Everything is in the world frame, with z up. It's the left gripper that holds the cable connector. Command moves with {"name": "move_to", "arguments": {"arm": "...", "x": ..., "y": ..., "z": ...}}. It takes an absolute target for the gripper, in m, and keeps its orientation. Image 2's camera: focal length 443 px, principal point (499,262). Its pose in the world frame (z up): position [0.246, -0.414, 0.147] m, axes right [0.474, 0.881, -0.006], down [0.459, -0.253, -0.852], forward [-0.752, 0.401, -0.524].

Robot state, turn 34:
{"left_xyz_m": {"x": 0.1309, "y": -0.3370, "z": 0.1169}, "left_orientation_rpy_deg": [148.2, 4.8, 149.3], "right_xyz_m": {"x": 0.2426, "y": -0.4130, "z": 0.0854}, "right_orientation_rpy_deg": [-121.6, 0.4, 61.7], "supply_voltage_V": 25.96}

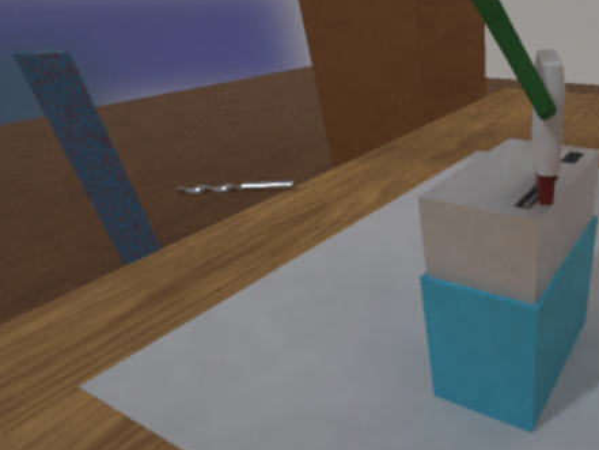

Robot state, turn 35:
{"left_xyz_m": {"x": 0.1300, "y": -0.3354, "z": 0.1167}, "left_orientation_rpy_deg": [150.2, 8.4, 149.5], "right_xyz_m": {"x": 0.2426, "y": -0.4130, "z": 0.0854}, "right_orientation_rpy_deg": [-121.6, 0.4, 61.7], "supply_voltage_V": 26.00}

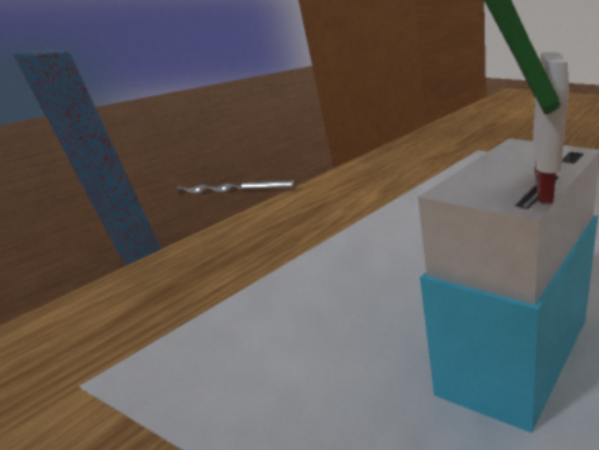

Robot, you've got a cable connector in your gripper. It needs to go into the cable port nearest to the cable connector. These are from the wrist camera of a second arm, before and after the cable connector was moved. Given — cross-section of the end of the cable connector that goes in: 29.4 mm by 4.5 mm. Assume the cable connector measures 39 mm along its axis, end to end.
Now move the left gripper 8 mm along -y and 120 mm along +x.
{"name": "move_to", "arguments": {"arm": "left", "x": 0.2500, "y": -0.3434, "z": 0.1167}}
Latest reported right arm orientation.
[-121.6, 0.4, 61.7]
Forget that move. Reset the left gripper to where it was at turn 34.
{"name": "move_to", "arguments": {"arm": "left", "x": 0.1309, "y": -0.3370, "z": 0.1169}}
